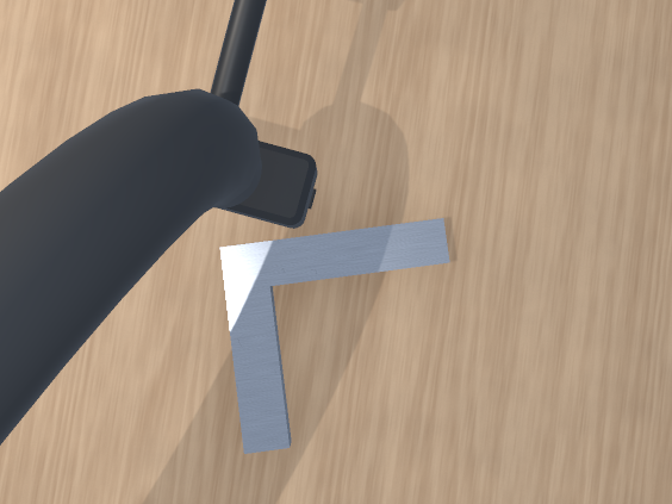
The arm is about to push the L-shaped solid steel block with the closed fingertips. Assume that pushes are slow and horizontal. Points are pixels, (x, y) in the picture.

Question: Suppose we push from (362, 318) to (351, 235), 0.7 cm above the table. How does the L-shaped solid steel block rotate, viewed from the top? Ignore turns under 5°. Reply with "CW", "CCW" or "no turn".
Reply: CCW
